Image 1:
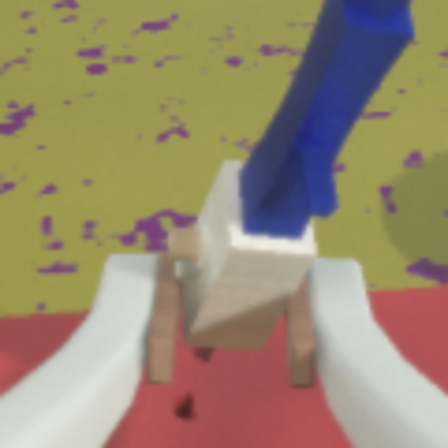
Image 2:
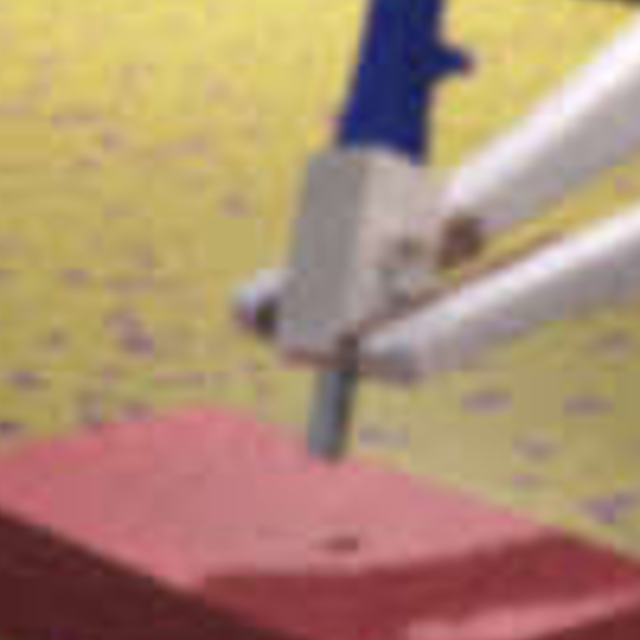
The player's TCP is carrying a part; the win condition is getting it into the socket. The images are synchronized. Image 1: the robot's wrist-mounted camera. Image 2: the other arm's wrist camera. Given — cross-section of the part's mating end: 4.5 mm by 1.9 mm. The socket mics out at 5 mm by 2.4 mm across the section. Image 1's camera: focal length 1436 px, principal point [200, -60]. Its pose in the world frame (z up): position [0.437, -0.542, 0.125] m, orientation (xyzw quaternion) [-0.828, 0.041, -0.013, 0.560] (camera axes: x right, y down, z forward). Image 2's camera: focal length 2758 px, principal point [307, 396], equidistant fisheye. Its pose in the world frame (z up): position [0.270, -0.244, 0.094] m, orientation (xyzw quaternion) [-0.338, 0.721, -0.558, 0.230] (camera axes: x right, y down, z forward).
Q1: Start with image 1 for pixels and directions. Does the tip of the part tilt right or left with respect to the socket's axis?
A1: left
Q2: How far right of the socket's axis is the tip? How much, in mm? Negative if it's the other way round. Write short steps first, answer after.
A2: Tip at [199, 345], socket at [184, 406]
Gap along the axis ≈ 7.8 mm
Pushed straight in, it lands at [200, 400]
Its miss has a component of 16.9 px right
Scale that way ≈ 8.64 px/mm
Offset = 16.9 / 8.64 = 2.0 mm
So: 2.0
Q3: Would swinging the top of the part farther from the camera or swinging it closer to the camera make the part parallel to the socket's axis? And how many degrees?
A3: farther, 23 degrees
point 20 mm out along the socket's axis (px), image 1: [178, 260]
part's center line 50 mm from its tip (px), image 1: [339, 69]
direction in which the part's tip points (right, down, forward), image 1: [-0.25, 0.69, 0.68]
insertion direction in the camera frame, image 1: [0.02, 0.93, 0.37]
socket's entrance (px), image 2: [343, 545]
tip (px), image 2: [326, 459]
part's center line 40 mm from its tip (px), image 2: [399, 46]
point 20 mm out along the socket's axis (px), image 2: [354, 333]
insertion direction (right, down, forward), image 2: [-0.05, 0.96, 0.27]
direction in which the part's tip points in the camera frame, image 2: [-0.17, 0.97, -0.19]
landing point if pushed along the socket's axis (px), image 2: [322, 541]
